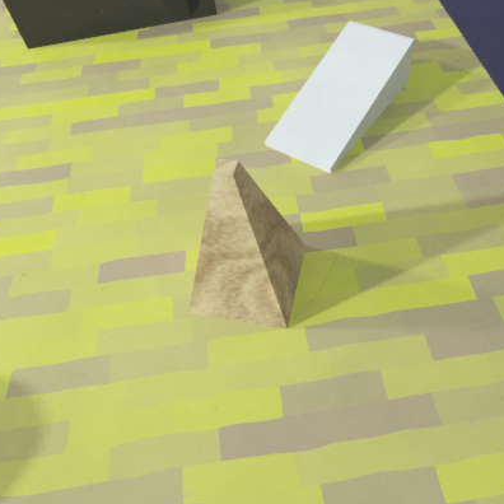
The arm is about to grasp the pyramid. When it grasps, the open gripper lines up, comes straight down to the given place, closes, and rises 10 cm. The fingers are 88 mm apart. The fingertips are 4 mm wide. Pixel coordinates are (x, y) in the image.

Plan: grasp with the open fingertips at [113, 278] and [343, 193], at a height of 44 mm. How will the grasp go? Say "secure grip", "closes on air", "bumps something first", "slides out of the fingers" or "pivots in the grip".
slides out of the fingers
